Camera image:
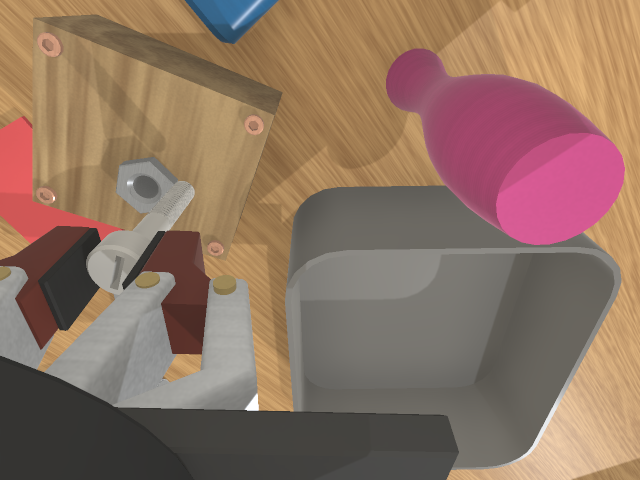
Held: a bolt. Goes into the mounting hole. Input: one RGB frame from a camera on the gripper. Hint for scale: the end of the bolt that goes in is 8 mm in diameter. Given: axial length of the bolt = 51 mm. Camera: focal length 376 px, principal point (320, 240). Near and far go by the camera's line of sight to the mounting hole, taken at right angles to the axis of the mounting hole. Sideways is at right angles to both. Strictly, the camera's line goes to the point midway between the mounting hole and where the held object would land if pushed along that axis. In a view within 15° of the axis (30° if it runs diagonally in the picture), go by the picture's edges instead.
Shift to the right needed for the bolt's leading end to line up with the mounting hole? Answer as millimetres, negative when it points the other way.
-10.8
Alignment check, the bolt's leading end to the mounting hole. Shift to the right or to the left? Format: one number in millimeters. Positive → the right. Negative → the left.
-10.8
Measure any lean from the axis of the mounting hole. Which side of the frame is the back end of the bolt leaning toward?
Left
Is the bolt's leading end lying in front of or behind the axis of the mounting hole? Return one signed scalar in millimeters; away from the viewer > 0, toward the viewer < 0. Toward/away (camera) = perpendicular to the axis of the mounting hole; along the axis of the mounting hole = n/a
-11.7
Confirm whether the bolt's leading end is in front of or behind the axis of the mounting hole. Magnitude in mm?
11.7 mm in front
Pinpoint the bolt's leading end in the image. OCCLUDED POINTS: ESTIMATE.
(184, 190)
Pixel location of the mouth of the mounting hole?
(144, 188)
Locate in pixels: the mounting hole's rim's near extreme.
(150, 180)
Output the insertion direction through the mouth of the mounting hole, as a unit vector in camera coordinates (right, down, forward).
[-0.01, -0.53, 0.85]
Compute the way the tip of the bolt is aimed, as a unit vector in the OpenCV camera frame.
[0.01, -0.51, 0.86]
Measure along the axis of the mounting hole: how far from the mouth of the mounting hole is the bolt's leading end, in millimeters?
3.8 mm
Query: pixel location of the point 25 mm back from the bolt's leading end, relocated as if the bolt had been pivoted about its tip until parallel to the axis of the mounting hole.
(159, 225)
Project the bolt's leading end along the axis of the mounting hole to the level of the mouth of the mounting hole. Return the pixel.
(187, 186)
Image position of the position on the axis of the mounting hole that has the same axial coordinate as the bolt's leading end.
(140, 193)
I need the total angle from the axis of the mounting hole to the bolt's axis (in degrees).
2.1
